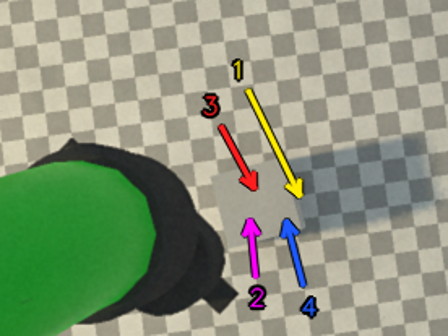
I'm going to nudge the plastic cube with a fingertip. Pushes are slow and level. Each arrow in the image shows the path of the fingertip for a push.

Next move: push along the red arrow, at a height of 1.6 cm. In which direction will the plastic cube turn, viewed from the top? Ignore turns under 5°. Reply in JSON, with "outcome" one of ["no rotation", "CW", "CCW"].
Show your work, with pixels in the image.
The push goes from [221, 127] to [254, 187].
In the image, it goes mostly down.
The center of mass is at [259, 202].
The push's line passes through the center of mass.
Pushing down, through the center of mass, slides it with almost no turn.
Answer: {"outcome": "no rotation"}
